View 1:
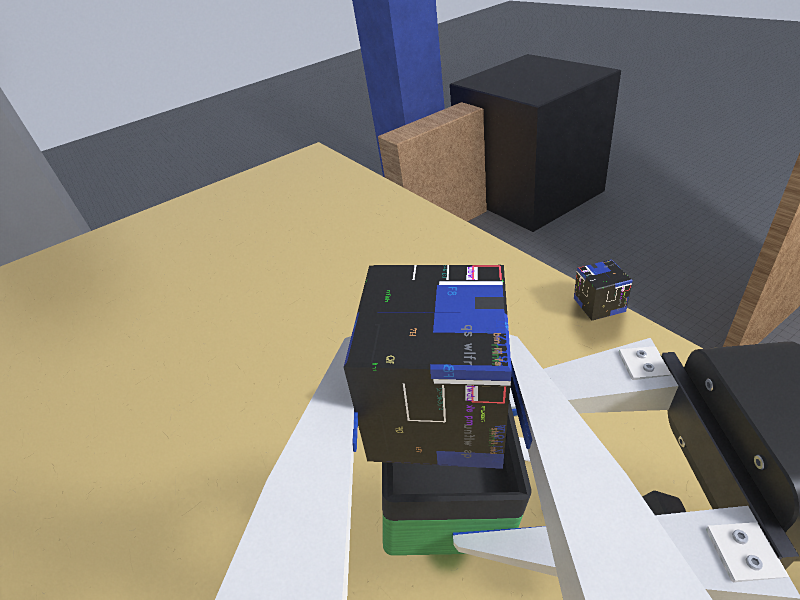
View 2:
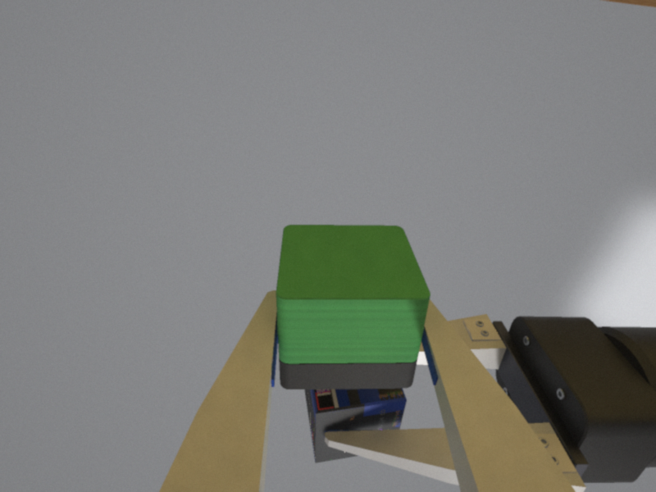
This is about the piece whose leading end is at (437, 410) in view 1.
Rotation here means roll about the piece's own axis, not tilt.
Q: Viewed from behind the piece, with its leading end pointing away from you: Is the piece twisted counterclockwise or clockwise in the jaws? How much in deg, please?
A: Clockwise, 8°
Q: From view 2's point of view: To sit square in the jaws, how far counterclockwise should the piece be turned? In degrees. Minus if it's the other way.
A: -8
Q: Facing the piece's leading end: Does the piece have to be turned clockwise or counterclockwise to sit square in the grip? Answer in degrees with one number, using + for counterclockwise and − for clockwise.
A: -8
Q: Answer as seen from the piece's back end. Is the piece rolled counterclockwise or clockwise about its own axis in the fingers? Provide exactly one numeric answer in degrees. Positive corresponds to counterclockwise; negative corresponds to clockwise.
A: -8
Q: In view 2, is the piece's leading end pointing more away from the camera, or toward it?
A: Toward
